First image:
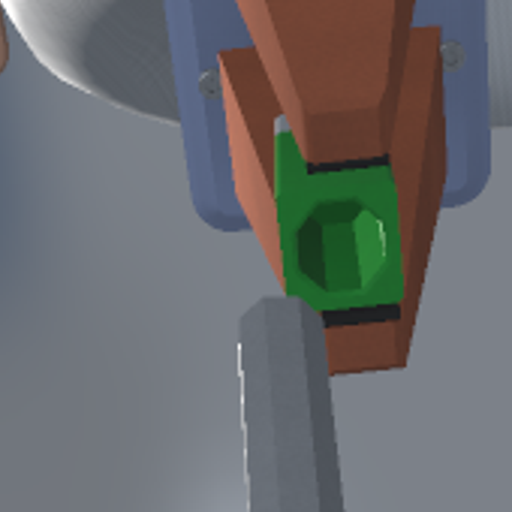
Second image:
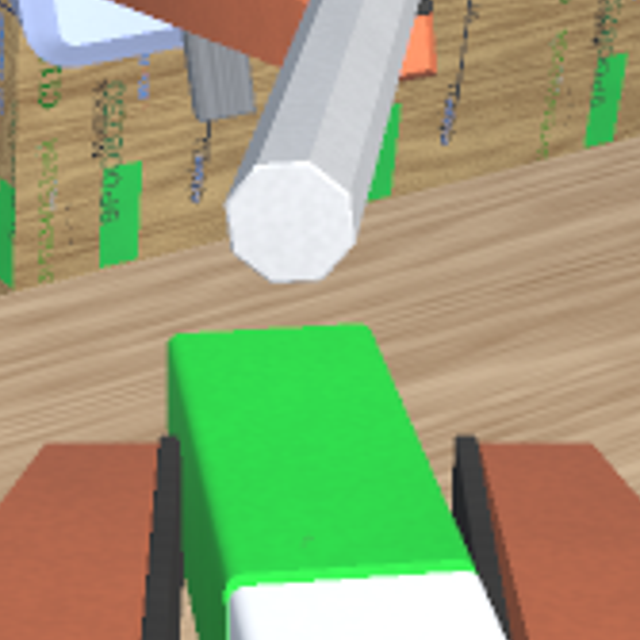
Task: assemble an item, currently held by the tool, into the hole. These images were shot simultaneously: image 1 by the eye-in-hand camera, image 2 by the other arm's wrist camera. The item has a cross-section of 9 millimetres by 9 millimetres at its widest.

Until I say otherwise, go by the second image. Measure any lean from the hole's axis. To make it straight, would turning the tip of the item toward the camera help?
No

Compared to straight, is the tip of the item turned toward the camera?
Yes

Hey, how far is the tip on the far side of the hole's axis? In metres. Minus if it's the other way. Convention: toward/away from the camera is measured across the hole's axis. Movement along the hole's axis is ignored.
-0.0059

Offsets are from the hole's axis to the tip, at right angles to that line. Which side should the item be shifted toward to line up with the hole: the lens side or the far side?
the far side

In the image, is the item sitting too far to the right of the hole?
Yes

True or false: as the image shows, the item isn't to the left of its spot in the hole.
True

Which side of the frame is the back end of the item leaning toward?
Right

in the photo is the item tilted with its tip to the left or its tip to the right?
left
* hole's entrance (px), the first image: (340, 248)
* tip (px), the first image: (280, 332)
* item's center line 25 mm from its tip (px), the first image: (291, 470)
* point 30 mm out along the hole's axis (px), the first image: (349, 327)
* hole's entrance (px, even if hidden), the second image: (269, 423)
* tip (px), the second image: (289, 224)
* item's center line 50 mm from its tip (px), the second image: (355, 32)
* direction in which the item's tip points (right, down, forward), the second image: [-0.13, 0.47, -0.87]
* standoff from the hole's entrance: 0.0169 m
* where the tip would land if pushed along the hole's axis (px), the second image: (326, 317)
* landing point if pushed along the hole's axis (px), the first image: (279, 288)
